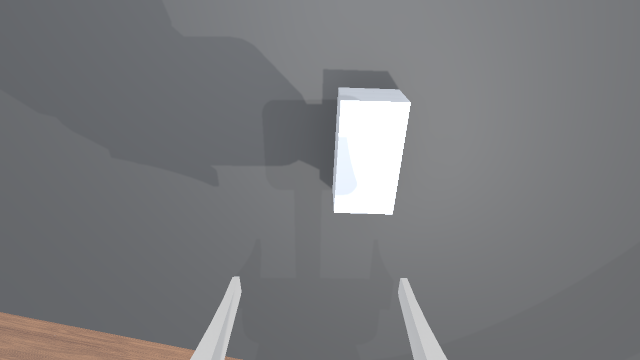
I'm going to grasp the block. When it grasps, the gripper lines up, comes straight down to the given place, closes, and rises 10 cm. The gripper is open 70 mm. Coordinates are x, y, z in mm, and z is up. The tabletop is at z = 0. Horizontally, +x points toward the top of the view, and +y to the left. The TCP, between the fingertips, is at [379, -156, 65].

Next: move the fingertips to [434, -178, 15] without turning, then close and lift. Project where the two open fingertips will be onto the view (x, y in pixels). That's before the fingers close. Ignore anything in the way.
[294, 126] and [435, 127]

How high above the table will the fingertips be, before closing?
15 mm

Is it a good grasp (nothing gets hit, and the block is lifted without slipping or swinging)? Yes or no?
Yes

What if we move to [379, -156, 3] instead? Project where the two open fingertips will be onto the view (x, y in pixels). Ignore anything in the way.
[262, 207] and [378, 208]

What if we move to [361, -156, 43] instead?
[253, 278] and [386, 279]

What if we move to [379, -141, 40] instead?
[220, 247] and [358, 248]

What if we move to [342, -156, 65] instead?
[248, 338] and [390, 339]

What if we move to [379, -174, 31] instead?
[287, 235] and [419, 236]

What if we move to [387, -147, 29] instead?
[235, 223] and [368, 224]

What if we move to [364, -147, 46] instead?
[233, 277] and [370, 278]
